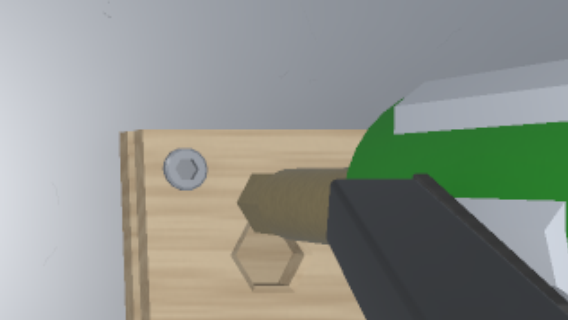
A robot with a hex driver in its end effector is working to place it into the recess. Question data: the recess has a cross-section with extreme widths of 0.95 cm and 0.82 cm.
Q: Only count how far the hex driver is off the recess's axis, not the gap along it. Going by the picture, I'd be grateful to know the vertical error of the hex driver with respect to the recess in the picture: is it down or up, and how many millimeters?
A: Up, 7 mm
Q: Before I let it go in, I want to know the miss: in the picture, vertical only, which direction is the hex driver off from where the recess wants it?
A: Up
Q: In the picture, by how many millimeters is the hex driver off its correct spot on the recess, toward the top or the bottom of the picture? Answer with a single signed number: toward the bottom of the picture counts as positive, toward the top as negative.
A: -7 mm
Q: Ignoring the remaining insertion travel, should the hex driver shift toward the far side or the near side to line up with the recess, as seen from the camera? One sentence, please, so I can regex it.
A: It should shift toward the far side.
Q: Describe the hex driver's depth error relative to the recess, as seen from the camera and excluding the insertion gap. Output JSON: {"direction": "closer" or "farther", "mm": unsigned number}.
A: {"direction": "closer", "mm": 4}
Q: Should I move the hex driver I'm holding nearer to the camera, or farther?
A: I should move it farther.
